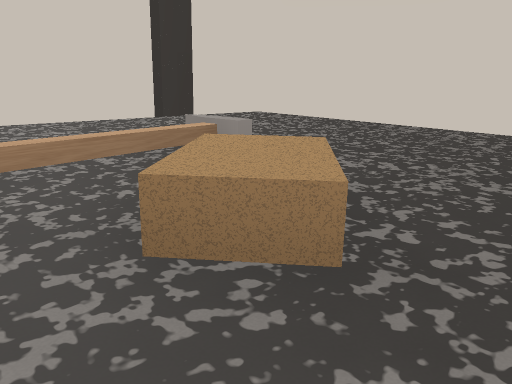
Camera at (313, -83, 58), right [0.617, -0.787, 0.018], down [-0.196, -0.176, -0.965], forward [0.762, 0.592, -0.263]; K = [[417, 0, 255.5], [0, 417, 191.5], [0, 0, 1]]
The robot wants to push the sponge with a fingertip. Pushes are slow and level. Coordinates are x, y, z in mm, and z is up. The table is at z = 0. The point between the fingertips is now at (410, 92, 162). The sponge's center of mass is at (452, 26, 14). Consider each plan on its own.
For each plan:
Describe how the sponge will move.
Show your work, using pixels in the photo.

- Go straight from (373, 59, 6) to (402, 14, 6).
Center of mass: (255, 182)
Path: (38, 230) to (189, 238)
Looking along the push, its line passes 48 mm right of the center of mass.
Pushing on the right turns it counterclockwise.
Answer: It slides, and turns counterclockwise by about 15° (seen from above).

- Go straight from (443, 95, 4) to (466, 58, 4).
Center of mass: (255, 182)
Path: (139, 183) to (222, 186)
Looking along the push, its line passes 30 mm left of the center of mass.
Pushing on the left turns it clockwise.
Answer: It slides, and turns clockwise by about 15° (seen from above).
